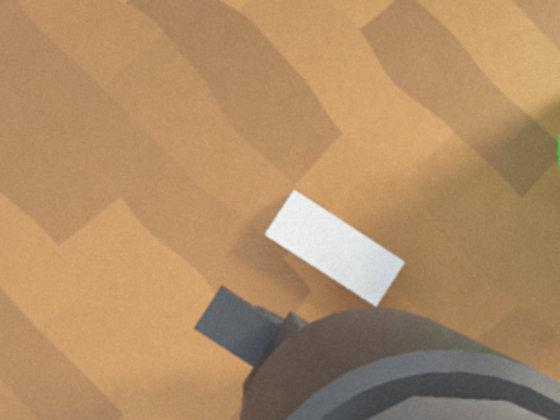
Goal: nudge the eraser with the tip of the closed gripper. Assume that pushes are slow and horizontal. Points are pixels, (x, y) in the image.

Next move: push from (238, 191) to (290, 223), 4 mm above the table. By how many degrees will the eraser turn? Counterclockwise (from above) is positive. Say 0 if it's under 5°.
0
